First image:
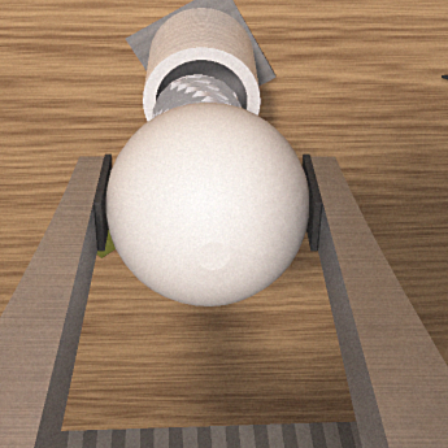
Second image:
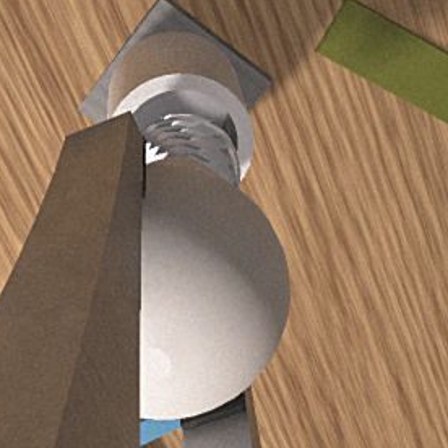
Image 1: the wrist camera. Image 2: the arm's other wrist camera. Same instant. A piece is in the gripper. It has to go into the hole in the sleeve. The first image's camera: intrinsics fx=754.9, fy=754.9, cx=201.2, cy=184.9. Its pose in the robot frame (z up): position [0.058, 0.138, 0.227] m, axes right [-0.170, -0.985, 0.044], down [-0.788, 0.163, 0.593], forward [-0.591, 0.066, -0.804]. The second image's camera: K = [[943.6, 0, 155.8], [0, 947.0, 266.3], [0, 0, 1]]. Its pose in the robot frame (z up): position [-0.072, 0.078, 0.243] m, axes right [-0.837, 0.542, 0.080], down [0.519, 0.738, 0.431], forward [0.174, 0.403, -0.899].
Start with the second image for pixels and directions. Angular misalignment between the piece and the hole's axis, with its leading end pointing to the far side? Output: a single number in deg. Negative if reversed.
1
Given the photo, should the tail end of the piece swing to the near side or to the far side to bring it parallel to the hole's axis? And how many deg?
Far side, 1°
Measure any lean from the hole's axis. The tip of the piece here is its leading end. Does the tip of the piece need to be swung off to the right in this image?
No.
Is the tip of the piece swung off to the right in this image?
Yes.
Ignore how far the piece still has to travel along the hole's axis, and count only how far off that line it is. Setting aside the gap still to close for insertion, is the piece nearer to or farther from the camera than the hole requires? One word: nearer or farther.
farther
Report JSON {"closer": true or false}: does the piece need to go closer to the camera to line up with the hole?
{"closer": true}
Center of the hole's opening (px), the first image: (201, 102)
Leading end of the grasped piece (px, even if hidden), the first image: (197, 116)
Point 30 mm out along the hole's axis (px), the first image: (201, 153)
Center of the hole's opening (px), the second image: (180, 145)
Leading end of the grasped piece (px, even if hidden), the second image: (183, 166)
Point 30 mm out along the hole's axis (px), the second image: (187, 202)
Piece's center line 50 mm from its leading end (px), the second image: (164, 279)
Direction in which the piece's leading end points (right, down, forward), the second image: [0.09, -0.49, 0.87]
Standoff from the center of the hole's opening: 9.2 mm
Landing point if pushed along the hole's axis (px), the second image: (181, 150)
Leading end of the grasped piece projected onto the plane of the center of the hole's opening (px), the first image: (197, 102)
